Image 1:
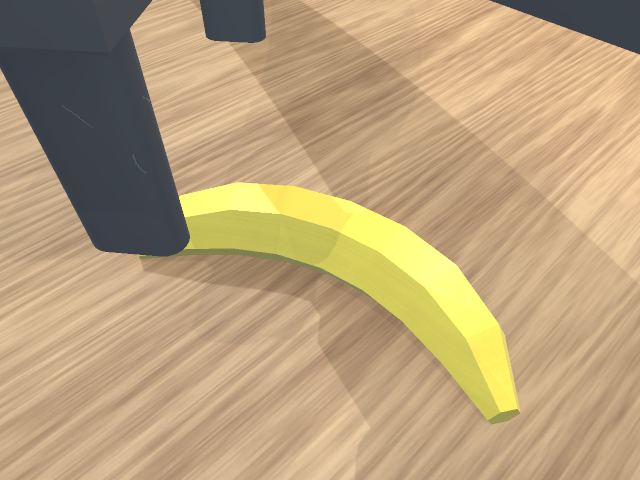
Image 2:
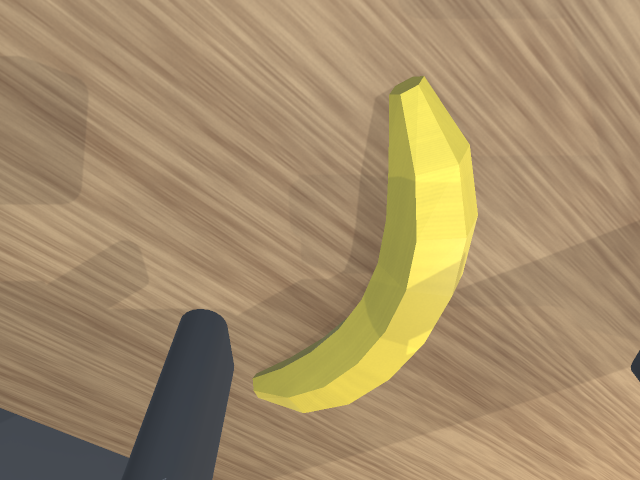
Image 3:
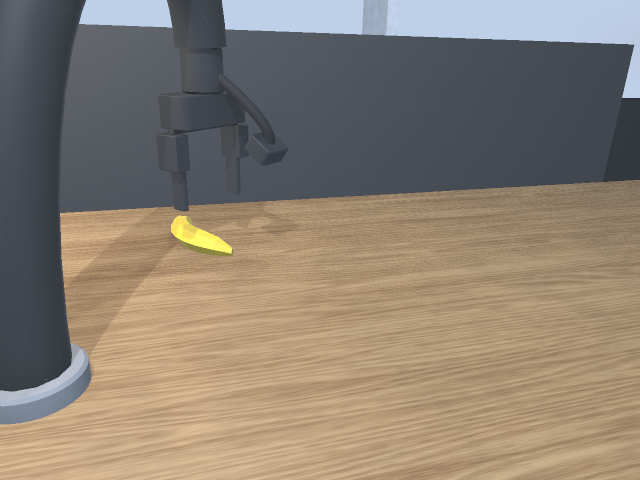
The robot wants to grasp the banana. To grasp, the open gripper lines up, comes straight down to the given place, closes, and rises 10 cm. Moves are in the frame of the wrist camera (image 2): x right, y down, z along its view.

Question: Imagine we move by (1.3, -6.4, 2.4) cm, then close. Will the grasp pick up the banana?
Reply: No.
